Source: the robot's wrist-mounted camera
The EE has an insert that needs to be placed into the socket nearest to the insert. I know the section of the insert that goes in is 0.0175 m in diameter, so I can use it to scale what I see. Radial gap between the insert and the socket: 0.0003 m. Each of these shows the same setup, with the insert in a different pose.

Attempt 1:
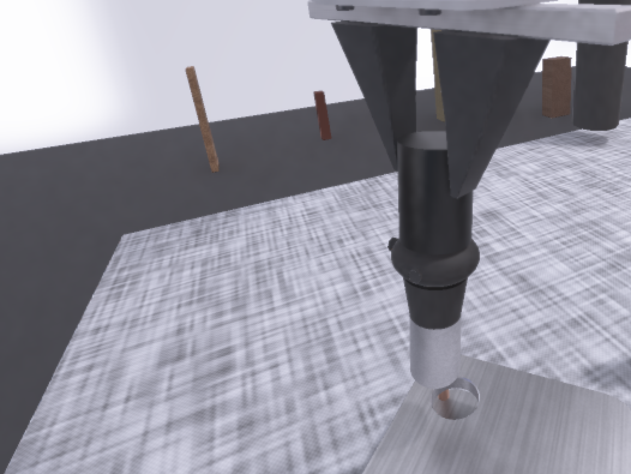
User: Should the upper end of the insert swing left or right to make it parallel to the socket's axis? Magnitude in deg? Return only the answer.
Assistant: 5 degrees left

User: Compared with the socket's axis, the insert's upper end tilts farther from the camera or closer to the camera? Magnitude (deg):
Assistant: 3 degrees farther

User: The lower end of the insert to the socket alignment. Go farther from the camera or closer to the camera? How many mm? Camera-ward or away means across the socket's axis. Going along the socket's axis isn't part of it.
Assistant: 5.1 mm farther
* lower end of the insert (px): [435, 369]

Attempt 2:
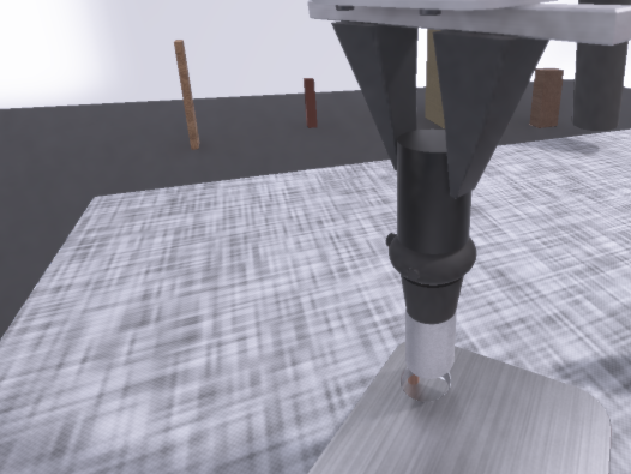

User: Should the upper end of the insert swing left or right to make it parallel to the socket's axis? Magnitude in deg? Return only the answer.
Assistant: 0 degrees

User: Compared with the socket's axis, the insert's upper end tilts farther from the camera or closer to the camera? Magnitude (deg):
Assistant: 0 degrees

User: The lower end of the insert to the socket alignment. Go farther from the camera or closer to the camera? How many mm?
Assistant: 1.5 mm farther
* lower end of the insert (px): [429, 360]

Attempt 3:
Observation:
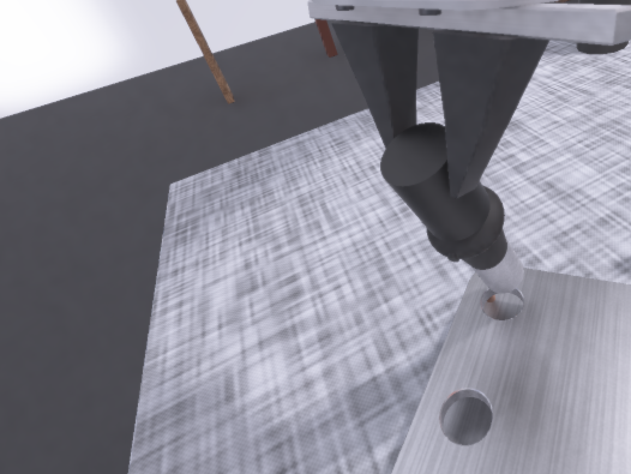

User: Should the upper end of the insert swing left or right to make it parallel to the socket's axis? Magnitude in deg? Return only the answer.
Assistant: 13 degrees right

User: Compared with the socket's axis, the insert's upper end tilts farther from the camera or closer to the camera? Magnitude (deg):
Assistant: 15 degrees closer

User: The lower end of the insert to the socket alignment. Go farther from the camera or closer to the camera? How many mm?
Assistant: 3.0 mm closer
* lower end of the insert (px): [504, 273]

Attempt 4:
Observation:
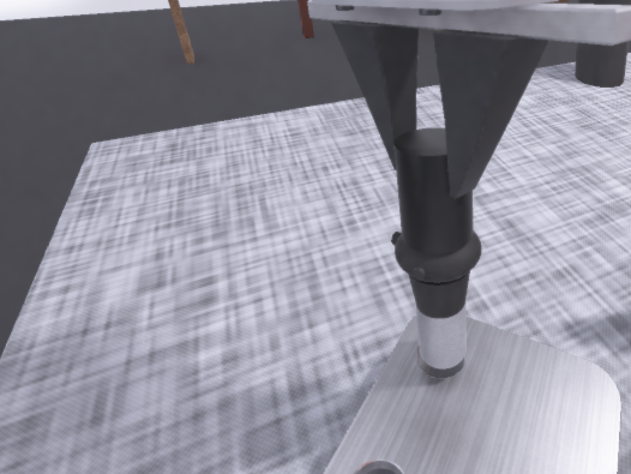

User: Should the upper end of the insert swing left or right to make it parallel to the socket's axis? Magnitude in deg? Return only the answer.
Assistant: 3 degrees right

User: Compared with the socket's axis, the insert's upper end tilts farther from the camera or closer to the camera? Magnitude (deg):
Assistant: 9 degrees farther

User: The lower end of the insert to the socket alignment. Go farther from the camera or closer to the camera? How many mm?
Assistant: 1.6 mm farther
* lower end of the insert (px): [443, 349]
